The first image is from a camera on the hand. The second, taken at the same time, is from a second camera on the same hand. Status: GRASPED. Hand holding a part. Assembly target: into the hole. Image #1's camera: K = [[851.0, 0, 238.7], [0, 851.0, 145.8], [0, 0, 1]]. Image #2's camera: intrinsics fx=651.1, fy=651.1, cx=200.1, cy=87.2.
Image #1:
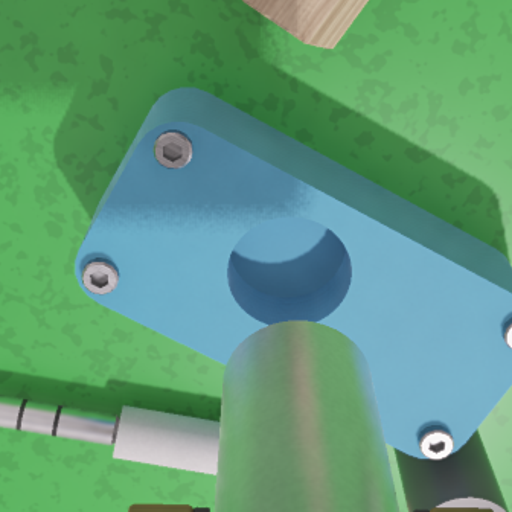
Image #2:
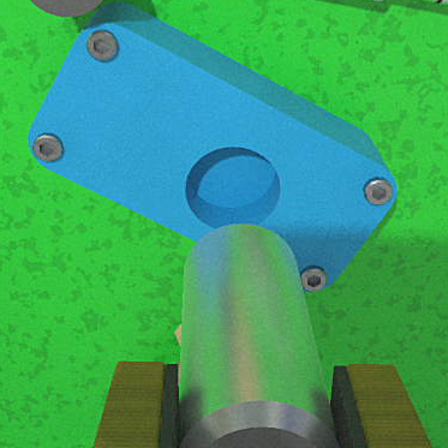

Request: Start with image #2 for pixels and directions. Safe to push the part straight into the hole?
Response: Yes. It's lined up and straight, so guide it straight in.
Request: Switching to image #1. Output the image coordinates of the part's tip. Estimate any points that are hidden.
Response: (296, 376)
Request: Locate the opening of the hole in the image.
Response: (289, 273)
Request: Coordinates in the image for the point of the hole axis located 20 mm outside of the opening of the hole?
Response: (294, 335)
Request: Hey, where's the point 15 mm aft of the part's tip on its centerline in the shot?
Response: (301, 447)
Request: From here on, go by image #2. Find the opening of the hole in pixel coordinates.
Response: (232, 190)
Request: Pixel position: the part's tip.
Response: (239, 266)
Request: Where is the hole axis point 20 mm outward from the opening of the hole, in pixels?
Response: (236, 238)
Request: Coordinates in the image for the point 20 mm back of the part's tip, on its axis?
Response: (247, 341)
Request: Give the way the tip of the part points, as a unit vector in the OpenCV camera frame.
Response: [0.00, -0.34, 0.94]
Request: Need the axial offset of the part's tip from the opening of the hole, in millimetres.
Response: 30
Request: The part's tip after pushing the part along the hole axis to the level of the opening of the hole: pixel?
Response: (233, 188)
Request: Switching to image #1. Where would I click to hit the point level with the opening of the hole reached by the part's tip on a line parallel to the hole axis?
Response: (288, 275)
